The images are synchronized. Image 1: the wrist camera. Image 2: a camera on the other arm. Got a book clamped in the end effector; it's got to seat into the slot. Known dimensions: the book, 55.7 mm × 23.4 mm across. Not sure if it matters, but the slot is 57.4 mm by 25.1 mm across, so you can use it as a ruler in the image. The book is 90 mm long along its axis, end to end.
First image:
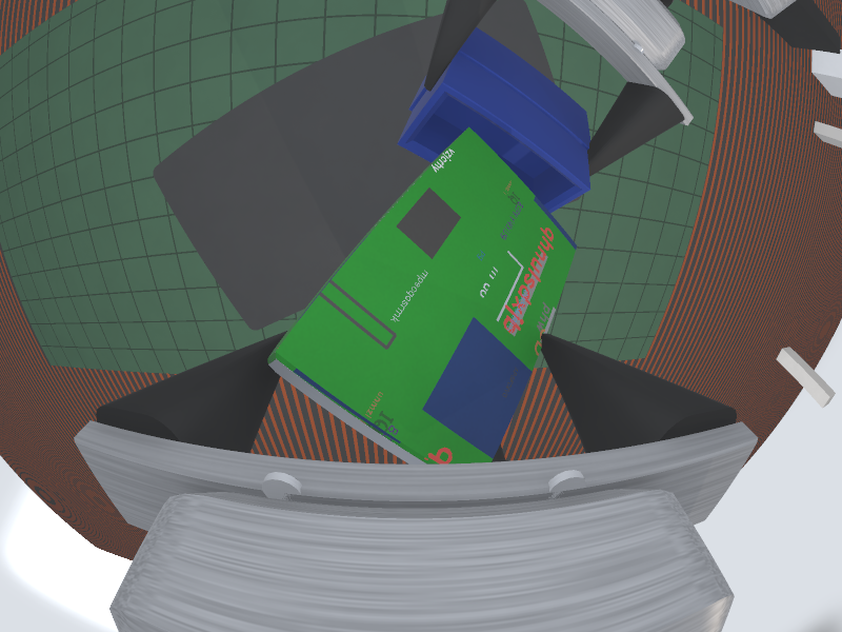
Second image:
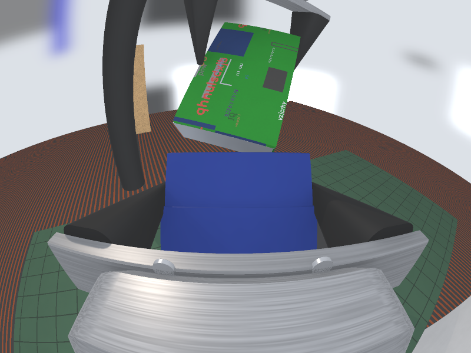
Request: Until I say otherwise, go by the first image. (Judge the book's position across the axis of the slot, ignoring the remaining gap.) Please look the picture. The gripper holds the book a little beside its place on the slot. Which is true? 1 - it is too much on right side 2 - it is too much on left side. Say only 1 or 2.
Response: 1
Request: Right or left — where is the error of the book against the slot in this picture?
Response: Right
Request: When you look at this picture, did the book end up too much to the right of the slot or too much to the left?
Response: right
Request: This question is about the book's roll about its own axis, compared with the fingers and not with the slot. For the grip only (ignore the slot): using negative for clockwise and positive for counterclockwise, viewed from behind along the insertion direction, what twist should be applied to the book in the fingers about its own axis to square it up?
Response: 32.2°
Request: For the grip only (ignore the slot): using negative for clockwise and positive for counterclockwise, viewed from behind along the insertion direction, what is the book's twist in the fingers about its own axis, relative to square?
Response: -32.2°
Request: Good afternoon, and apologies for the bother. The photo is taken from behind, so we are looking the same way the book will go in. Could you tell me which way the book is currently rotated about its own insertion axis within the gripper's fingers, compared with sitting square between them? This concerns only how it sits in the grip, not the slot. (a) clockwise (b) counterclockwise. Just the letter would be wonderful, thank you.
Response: a
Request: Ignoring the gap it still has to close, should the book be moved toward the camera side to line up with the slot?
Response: Yes
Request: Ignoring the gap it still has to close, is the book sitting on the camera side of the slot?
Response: No
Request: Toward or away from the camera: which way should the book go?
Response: Toward the camera
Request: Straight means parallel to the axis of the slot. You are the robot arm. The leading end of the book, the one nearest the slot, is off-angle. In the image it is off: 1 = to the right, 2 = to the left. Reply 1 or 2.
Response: 1
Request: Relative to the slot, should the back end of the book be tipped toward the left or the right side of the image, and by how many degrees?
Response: Toward the right side, 14.6 degrees
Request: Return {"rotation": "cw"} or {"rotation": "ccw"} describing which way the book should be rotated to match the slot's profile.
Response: {"rotation": "ccw"}
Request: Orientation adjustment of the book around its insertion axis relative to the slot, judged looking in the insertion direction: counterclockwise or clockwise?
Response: counterclockwise
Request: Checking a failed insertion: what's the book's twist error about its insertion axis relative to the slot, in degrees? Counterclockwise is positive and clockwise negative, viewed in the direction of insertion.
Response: -2.7°
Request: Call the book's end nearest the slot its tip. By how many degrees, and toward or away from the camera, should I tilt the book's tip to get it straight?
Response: 8.9 degrees, toward the camera.
